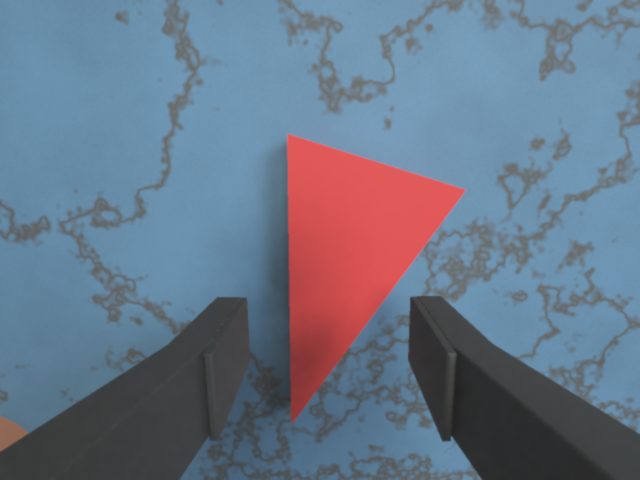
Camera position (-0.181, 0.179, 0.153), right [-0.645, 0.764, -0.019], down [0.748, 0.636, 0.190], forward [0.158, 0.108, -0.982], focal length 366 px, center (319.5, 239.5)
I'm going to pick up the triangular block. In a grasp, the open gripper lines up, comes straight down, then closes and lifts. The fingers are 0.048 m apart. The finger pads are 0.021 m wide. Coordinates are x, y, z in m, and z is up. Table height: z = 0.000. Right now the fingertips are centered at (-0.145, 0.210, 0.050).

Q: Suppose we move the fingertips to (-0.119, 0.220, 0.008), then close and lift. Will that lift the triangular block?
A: Yes

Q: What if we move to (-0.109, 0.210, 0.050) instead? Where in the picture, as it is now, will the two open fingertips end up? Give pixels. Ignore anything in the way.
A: (179, 409) and (330, 409)

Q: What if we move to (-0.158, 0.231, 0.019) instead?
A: (329, 306) and (454, 305)

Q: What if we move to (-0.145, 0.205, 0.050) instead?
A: (237, 320) and (398, 319)

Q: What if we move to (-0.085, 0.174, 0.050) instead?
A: (44, 396) and (194, 396)

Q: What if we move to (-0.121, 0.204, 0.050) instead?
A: (187, 372) and (341, 372)

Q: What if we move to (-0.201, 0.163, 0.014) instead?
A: (264, 97) and (398, 95)
